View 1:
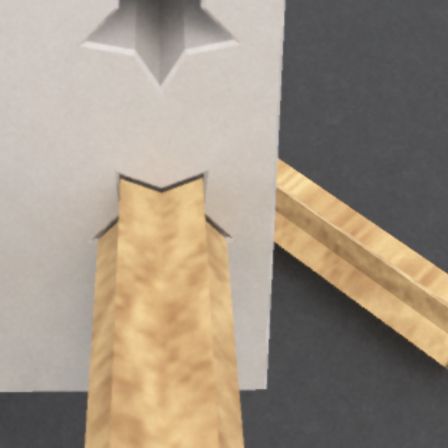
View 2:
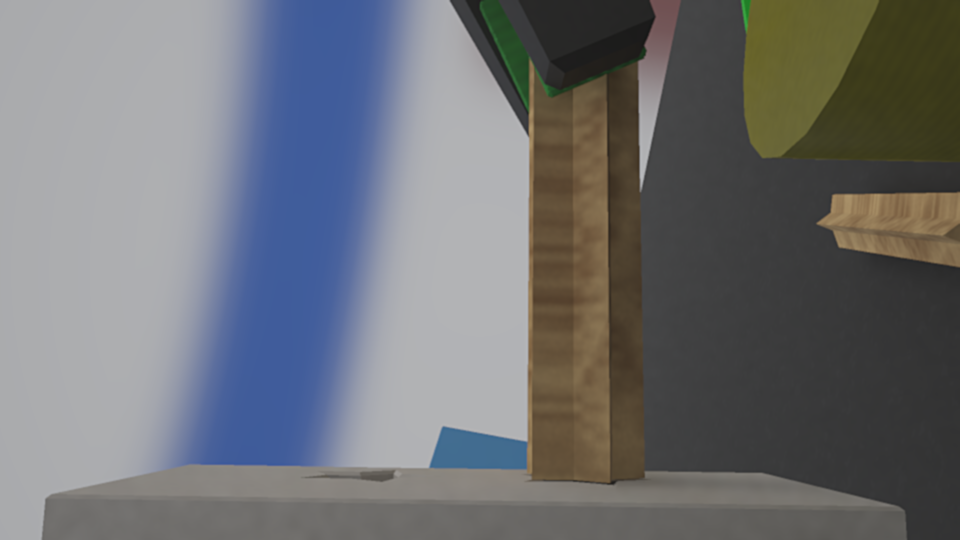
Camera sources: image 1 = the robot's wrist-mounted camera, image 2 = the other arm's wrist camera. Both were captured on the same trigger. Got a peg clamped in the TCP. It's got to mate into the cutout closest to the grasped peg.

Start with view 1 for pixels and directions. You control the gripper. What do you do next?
It's lined up and straight, so guide it straight in.

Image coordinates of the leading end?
[161, 223]

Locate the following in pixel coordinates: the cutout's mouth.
[161, 222]

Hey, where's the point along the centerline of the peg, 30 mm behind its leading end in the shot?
[164, 429]

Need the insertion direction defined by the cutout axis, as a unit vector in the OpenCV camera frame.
[0.00, -0.50, 0.86]

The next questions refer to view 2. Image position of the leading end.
[580, 477]

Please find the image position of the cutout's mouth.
[580, 478]

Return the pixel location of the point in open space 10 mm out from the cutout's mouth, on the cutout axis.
[580, 393]

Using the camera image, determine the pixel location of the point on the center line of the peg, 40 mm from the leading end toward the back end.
[579, 153]

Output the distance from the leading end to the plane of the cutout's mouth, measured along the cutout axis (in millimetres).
0.1 mm

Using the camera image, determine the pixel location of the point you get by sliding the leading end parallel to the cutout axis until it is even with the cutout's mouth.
[580, 478]

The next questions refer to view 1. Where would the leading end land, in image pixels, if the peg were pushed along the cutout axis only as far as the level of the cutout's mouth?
[161, 222]

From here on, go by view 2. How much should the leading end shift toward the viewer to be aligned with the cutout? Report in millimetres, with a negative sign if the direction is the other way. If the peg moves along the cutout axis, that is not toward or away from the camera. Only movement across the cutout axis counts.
0.0
